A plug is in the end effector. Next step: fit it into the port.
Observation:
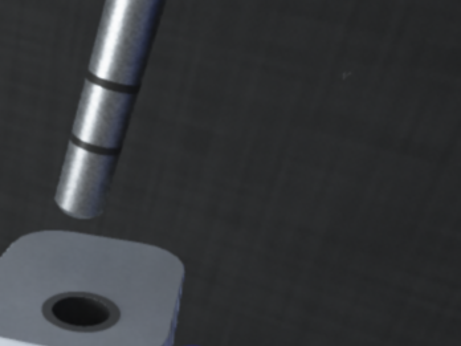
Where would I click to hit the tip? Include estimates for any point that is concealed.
[77, 210]

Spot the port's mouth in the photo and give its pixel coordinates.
[80, 311]

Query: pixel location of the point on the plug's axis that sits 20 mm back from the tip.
[121, 53]

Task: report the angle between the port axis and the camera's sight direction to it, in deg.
59°

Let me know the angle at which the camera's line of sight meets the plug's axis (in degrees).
66°

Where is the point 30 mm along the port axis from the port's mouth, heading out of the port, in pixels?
[101, 49]

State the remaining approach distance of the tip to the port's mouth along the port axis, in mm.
9 mm

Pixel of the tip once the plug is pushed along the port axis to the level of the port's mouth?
[73, 271]

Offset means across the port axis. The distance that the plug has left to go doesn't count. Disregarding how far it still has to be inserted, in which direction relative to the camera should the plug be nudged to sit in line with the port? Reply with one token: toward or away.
toward

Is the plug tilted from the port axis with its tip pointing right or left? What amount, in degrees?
Left, 11°

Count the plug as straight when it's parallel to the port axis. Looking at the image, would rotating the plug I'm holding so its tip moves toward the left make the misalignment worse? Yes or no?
Yes

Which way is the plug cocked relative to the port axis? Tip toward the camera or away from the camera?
Away

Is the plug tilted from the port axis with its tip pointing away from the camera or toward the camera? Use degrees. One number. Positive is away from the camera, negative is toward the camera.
3
